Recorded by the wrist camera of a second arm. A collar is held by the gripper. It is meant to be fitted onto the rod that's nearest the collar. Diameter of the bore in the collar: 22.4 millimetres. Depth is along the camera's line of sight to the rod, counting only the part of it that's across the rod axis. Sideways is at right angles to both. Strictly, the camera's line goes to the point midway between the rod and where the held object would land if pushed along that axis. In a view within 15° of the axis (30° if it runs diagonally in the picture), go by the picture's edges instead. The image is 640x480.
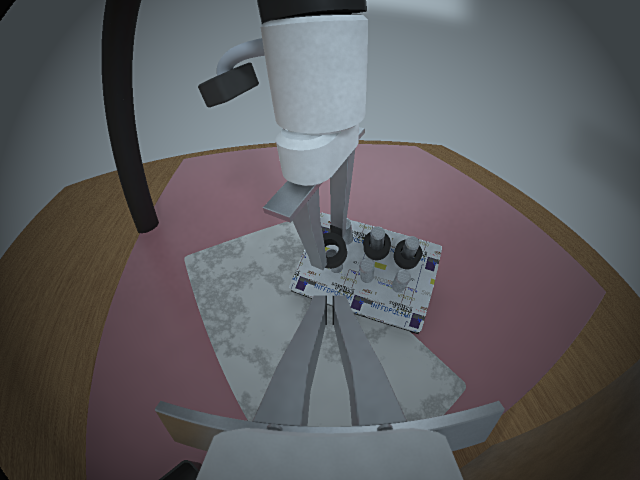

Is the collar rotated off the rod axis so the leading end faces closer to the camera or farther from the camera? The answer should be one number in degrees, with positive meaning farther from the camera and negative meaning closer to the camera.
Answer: 0

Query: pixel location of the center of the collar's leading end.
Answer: x=331, y=253

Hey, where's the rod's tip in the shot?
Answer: x=331, y=254

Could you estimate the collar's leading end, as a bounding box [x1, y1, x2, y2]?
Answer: [315, 238, 347, 268]

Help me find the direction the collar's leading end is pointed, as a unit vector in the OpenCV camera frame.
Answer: [0.15, 0.37, 0.92]

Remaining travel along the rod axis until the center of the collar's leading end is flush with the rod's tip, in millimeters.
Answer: Can't tell exactly from this far: probably 3 to 34 mm. A closer look would help.

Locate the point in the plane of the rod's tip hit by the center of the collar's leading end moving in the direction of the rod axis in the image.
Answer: x=332, y=255
